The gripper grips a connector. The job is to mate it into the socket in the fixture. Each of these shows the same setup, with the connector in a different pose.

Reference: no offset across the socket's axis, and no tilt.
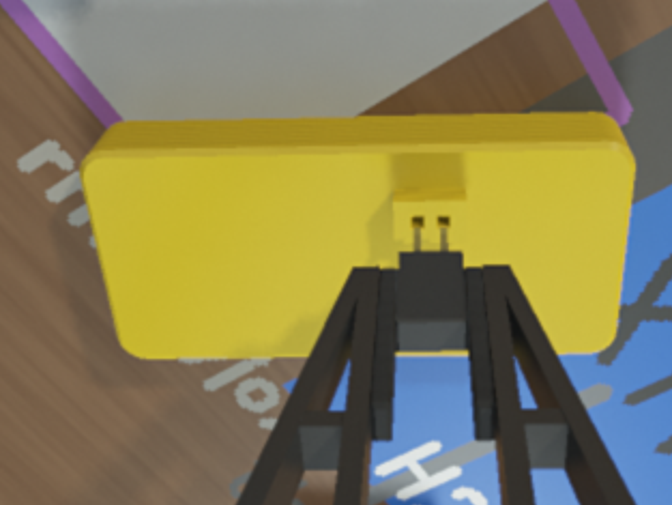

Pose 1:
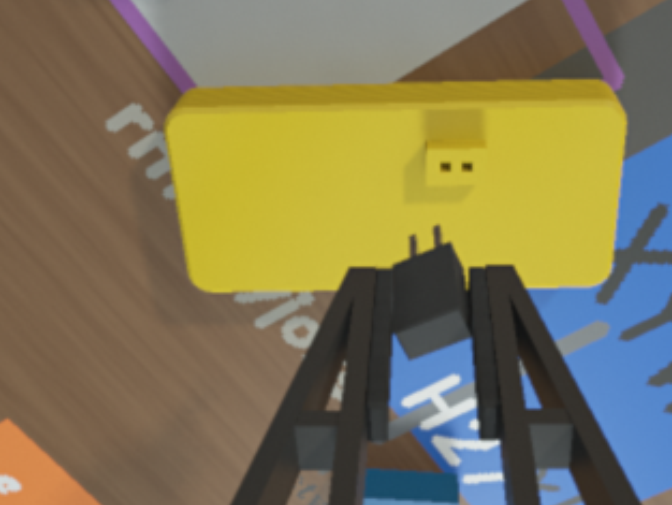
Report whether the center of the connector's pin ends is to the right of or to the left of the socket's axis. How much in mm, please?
5.0 mm left
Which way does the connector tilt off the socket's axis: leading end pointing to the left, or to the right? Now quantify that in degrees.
2° left
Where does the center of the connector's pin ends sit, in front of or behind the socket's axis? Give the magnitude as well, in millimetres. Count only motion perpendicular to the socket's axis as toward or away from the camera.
3.4 mm in front
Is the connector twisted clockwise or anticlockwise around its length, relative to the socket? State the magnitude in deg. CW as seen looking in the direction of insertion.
23° anticlockwise
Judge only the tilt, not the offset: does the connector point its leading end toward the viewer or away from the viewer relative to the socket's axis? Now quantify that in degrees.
0°
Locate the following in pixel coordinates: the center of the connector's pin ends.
(425, 233)
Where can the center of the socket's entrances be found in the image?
(456, 167)
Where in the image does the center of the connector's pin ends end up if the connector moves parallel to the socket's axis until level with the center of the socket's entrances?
(425, 149)
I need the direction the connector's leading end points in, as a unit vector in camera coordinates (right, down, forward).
[-0.02, -0.50, 0.87]
